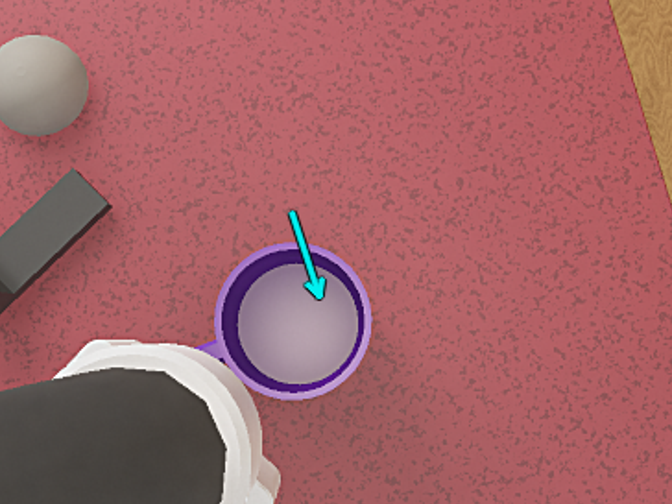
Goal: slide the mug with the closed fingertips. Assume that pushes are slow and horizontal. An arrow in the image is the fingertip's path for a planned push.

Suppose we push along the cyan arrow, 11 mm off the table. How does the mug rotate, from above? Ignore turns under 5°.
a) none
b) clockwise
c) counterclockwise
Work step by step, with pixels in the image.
The push goes from (292, 213) to (319, 296).
In the image, it goes mostly down.
The center of mass is at (286, 326).
The push's line passes right of the center of mass.
Pushing down, right of the center of mass, turns it clockwise.
Answer: b
